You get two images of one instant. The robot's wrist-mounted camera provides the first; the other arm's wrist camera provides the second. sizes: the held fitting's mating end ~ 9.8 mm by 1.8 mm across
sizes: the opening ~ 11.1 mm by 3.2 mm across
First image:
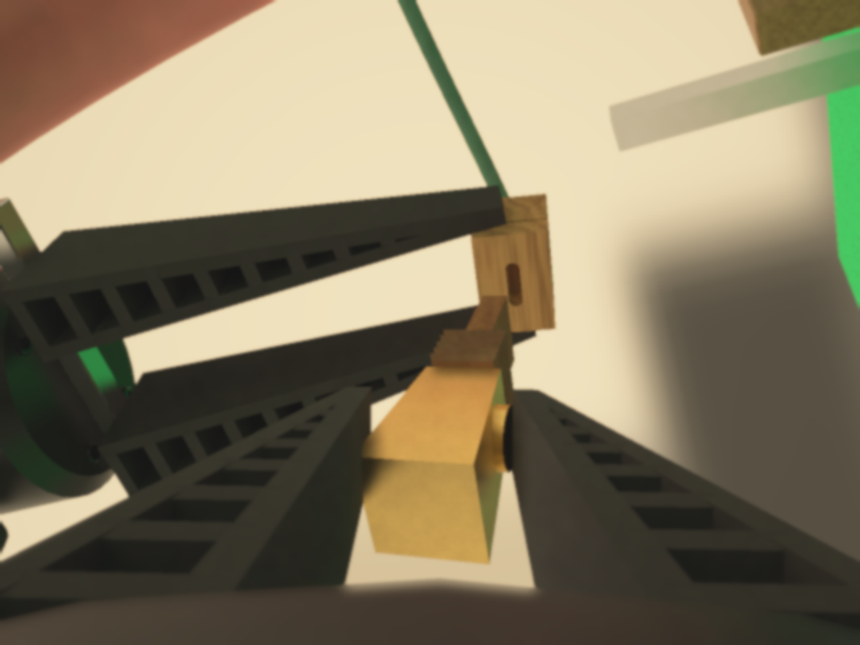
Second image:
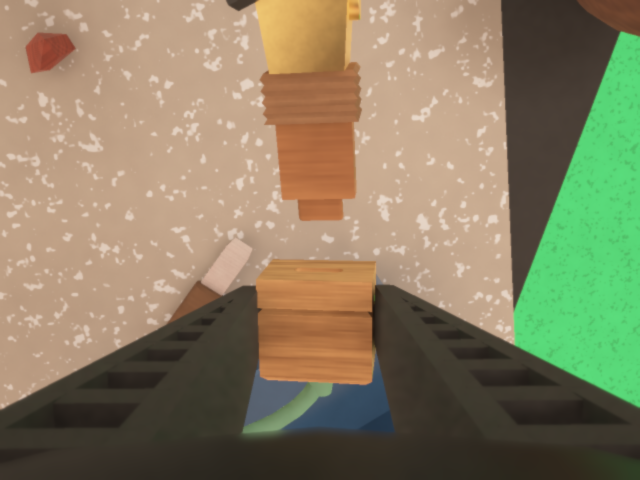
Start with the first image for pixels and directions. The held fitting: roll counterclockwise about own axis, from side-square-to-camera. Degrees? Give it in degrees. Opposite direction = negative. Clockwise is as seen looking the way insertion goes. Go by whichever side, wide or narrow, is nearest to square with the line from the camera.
26
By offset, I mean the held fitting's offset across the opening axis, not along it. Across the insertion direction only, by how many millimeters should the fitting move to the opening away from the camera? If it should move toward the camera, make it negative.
-1.3 mm
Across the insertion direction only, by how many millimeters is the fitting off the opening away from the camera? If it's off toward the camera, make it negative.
+1.3 mm
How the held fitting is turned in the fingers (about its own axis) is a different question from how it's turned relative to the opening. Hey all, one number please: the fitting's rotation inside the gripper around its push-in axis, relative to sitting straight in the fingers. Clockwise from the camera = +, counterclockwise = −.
-9°
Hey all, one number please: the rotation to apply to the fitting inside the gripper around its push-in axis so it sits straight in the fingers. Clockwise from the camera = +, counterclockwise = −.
9°
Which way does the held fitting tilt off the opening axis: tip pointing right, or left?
Right
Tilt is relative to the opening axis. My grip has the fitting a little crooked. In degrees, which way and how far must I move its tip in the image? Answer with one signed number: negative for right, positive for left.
10°
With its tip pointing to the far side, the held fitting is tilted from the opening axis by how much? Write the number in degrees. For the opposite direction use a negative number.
0
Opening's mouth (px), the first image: (514,284)
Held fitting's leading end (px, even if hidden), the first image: (504,315)
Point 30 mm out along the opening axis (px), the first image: (511,356)
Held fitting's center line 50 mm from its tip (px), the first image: (441,462)
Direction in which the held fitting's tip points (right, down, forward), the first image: [0.28, -0.49, 0.82]
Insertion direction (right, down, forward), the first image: [0.11, -0.50, 0.86]
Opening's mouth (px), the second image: (318,269)
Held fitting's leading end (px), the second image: (321,219)
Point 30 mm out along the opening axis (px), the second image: (316,135)
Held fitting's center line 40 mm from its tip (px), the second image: (308,24)
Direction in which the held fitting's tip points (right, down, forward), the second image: [0.06, 0.92, 0.39]
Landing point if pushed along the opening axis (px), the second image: (322,272)
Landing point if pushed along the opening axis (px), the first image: (505,289)
